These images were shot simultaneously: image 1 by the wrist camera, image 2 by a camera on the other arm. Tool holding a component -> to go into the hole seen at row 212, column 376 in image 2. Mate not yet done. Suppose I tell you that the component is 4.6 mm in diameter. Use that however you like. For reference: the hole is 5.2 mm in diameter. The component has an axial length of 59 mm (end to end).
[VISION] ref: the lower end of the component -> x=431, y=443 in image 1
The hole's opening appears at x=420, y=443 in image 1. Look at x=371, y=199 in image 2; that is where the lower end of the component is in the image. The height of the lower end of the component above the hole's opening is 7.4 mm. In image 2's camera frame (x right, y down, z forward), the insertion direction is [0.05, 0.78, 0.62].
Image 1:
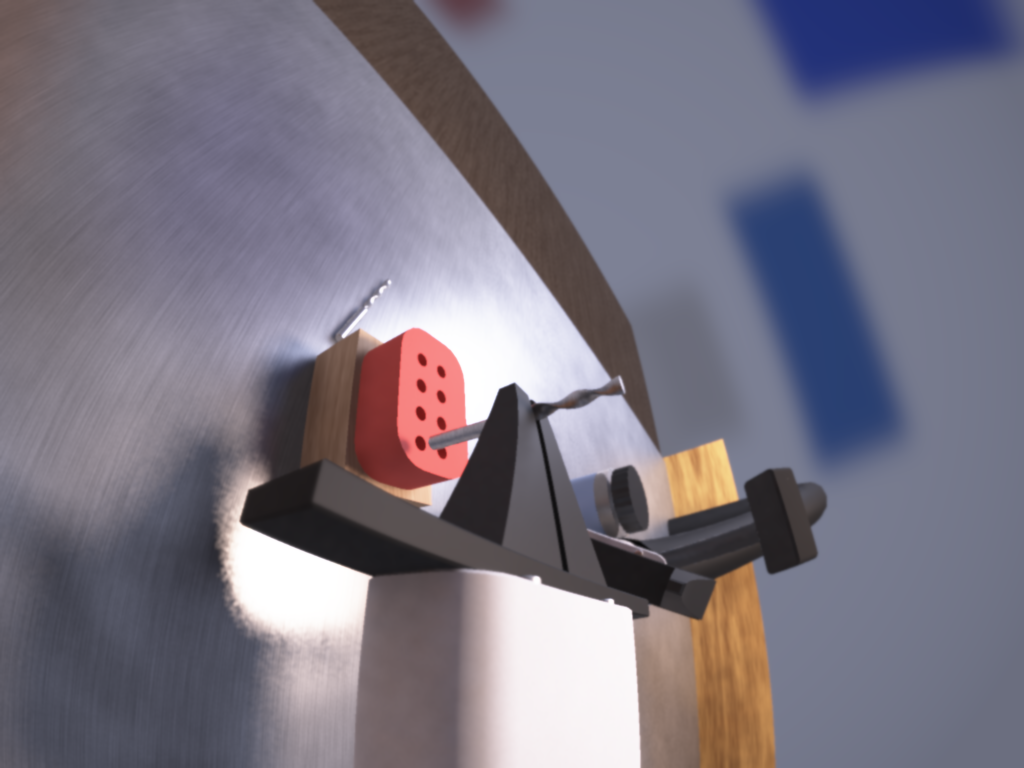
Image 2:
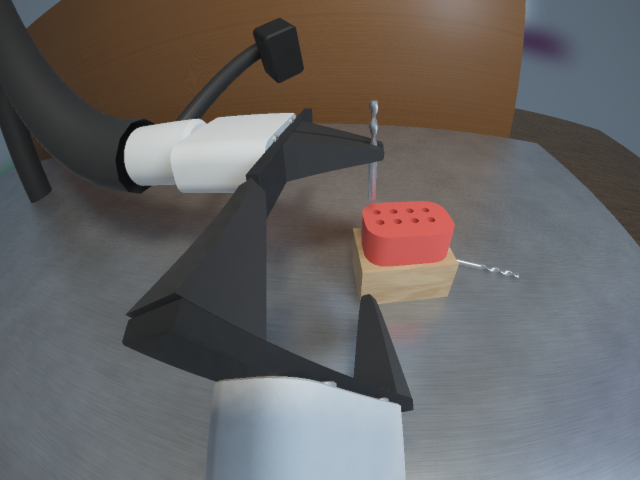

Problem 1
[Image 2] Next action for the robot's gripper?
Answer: Move the component 3.4 mm to the right and 2.1 mm nearer to the camera. Then push it straight in.
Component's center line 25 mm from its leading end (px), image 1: x=502, y=422
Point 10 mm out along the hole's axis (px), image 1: x=444, y=435
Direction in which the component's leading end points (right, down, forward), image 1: [-0.87, 0.31, 0.40]
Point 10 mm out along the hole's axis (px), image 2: x=377, y=197
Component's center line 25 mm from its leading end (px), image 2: x=372, y=161
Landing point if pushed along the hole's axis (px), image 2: x=370, y=209
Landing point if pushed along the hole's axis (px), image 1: x=414, y=449
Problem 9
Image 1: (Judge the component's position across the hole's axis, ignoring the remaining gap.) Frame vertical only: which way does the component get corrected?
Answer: Toward the top
